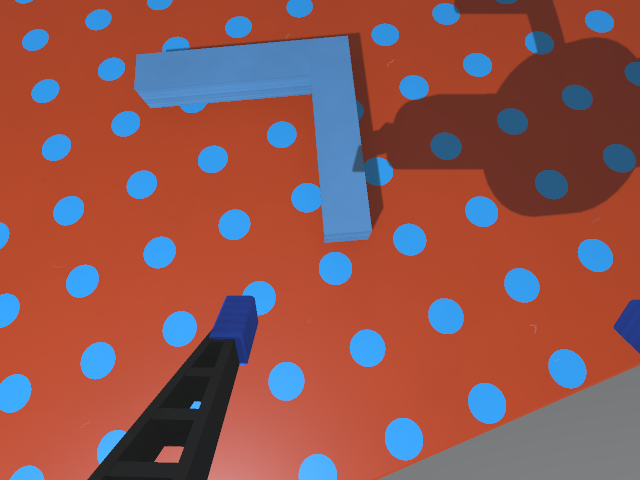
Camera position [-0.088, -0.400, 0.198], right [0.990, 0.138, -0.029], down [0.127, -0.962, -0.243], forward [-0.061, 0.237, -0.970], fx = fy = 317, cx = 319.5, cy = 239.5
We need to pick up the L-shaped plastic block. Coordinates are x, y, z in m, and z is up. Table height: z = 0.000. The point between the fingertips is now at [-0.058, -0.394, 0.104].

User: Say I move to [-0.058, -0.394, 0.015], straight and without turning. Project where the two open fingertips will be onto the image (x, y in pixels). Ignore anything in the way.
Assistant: [292, 314] and [476, 316]

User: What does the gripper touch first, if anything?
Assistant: Nothing
